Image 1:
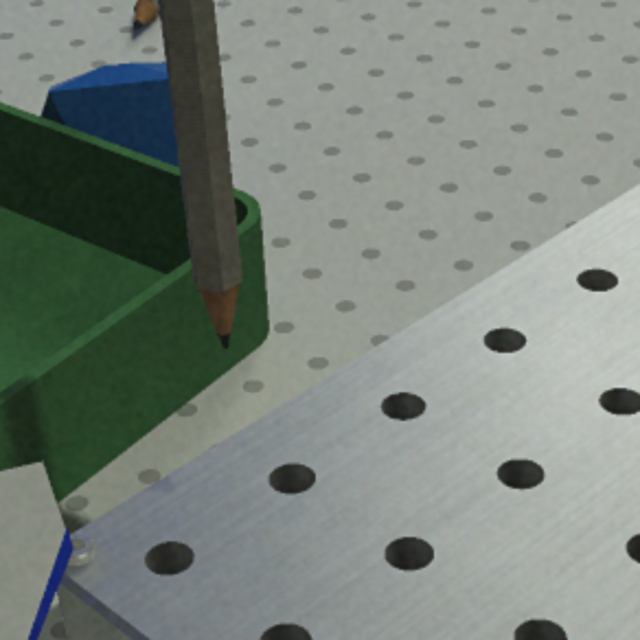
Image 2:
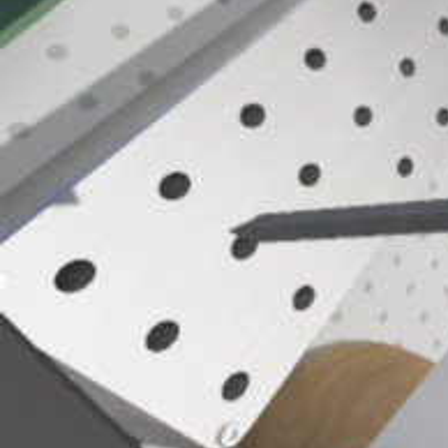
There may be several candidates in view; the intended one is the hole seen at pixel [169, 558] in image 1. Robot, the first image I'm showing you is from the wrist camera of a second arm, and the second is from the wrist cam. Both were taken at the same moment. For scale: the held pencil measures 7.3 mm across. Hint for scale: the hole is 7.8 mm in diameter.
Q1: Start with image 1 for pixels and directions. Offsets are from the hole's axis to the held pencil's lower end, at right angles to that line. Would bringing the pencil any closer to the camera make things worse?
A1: No
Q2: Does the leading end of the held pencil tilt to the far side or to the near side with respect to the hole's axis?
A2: near side
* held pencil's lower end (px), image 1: (225, 347)
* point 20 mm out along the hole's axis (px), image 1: (154, 458)
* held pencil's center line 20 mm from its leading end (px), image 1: (211, 221)
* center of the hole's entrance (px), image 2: (75, 276)
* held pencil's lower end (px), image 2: (229, 230)
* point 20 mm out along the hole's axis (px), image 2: (131, 277)
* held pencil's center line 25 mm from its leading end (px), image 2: (305, 225)
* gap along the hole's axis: 34 mm
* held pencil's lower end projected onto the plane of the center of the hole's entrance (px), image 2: (136, 232)
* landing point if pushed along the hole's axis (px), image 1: (242, 522)
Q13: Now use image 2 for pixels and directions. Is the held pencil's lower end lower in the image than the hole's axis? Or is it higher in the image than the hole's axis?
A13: higher
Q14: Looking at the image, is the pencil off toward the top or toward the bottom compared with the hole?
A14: It's off toward the top of the image.
